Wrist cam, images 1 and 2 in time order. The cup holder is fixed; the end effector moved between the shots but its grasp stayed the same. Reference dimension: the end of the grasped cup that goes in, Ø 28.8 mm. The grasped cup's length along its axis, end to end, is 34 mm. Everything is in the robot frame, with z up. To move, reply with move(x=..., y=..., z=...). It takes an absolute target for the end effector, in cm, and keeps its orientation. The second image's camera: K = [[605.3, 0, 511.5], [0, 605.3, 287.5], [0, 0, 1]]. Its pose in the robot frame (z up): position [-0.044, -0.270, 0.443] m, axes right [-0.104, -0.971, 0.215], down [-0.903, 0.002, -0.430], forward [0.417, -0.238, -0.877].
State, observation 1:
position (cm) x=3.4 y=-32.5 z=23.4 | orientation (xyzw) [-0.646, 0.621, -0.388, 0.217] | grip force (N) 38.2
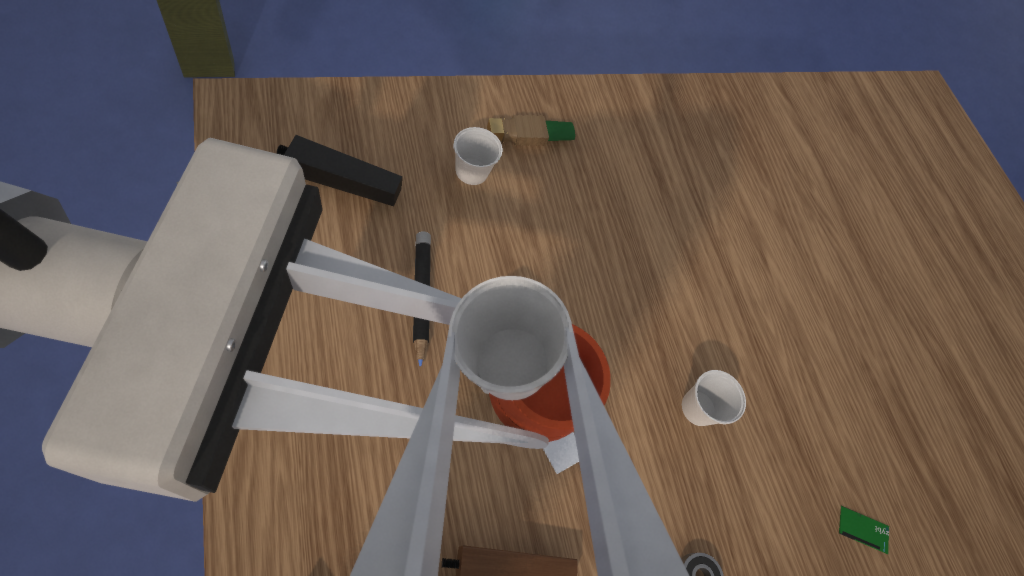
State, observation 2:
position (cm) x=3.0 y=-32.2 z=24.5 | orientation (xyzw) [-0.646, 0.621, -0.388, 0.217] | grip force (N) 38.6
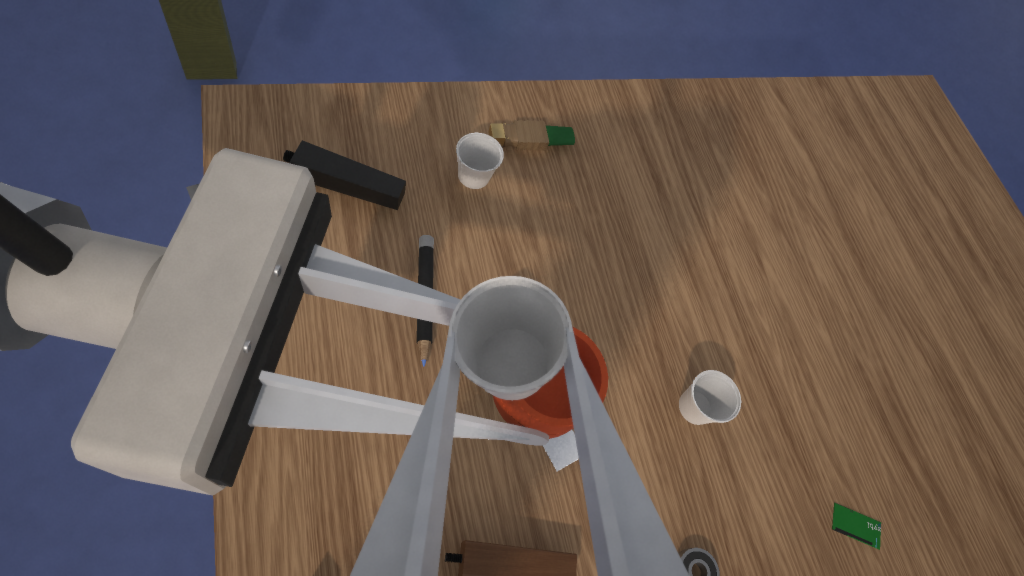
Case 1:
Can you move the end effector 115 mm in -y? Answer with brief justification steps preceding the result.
Now at x=3.0 y=-32.2 z=24.5
Move by x=0.0 y=-11.5 z=0.0
x: 3.0 + 0.0 = 3.0
y: -32.2 - 11.5 = -43.7
z: 24.5 + 0.0 = 24.5
=> move(x=3.0, y=-43.7, z=24.5)
